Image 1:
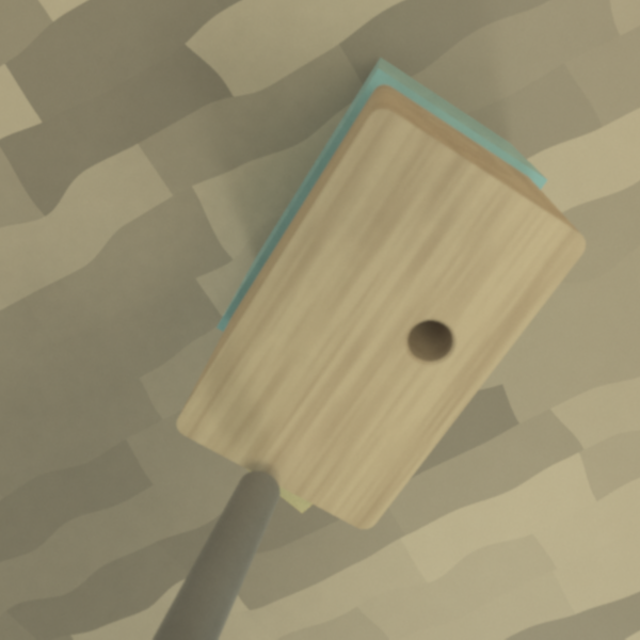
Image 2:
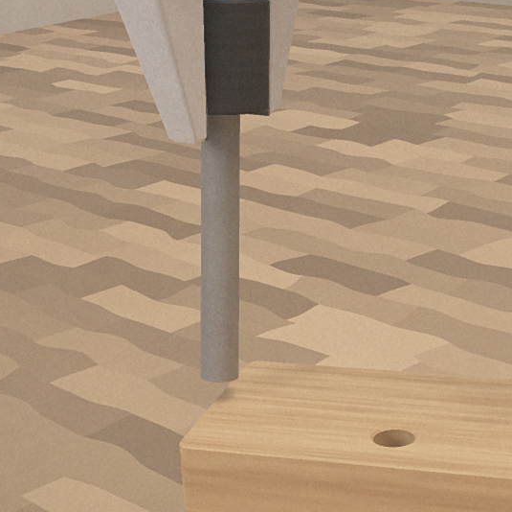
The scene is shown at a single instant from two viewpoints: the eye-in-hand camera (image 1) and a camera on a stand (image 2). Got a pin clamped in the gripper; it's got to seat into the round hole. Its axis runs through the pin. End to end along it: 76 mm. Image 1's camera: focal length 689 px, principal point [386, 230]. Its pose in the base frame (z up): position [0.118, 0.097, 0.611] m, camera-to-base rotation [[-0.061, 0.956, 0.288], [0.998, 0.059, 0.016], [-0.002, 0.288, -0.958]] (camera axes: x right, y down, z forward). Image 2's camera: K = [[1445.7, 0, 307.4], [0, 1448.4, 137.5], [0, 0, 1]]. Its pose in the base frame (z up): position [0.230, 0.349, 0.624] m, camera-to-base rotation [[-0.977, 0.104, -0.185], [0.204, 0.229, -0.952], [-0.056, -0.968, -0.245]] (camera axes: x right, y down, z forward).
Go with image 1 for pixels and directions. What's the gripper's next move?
Swing the pin's rear end 6° to the right and 5° away from the viewer, pivoting on its leading end. Shift the pin 26.8 mm to the right and 30.0 mm toward the viewer. Then guide it straight in.
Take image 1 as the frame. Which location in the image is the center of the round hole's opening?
[430, 342]
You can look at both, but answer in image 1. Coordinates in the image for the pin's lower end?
[259, 490]
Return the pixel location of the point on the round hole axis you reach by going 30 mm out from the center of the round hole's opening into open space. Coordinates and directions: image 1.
[444, 444]
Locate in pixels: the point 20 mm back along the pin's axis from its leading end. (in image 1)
[221, 566]
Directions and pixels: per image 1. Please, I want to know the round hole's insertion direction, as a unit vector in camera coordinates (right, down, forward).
[0.00, -0.29, 0.96]
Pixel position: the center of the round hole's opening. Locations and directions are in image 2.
[394, 436]
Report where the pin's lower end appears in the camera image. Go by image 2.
[219, 376]
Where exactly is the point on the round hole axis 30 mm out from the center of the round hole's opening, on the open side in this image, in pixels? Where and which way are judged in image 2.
[387, 285]
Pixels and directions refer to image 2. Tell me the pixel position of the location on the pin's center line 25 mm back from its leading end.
[220, 254]
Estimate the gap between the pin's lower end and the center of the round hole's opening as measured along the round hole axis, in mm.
4.3 mm
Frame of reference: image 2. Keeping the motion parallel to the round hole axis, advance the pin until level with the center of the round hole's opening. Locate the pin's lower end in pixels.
[221, 396]
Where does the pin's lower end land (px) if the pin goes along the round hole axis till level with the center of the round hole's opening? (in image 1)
[263, 475]
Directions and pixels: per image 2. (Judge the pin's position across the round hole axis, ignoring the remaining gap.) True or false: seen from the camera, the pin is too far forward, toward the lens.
False
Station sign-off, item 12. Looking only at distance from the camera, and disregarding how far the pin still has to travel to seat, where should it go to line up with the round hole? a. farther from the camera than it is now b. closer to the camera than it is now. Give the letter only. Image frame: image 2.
b
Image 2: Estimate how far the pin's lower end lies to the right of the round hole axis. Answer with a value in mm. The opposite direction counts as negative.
-33.1
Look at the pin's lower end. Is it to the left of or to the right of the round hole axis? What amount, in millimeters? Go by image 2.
left, 33.1 mm
